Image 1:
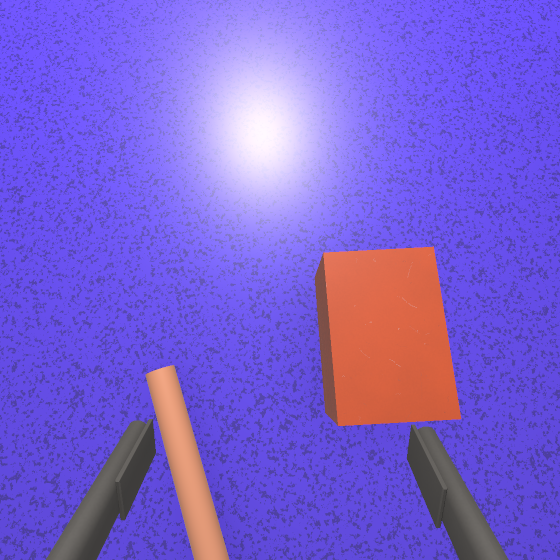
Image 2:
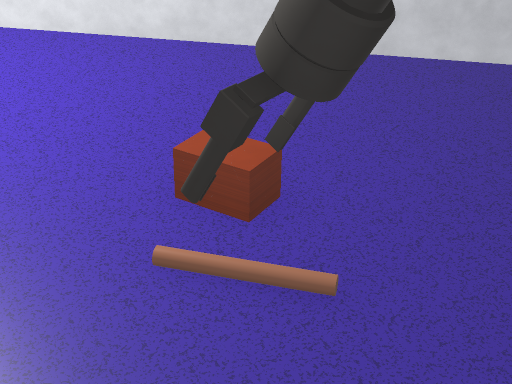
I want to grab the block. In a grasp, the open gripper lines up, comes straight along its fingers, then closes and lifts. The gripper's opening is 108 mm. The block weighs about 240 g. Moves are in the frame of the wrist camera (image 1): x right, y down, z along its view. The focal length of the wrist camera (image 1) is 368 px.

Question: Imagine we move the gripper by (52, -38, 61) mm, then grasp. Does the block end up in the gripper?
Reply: Yes

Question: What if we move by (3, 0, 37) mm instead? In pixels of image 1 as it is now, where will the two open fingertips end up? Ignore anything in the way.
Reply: (183, 406) and (388, 410)

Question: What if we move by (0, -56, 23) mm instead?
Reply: (170, 302) and (392, 306)

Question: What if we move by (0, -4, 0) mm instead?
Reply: (154, 425) and (408, 431)

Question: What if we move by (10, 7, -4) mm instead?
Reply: (175, 457) and (436, 462)

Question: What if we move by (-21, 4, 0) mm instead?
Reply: (104, 444) and (358, 449)

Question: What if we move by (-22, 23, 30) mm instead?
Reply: (132, 454) and (344, 459)

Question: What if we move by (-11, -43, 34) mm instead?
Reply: (156, 325) and (364, 329)

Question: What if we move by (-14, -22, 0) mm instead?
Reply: (122, 384) and (376, 389)
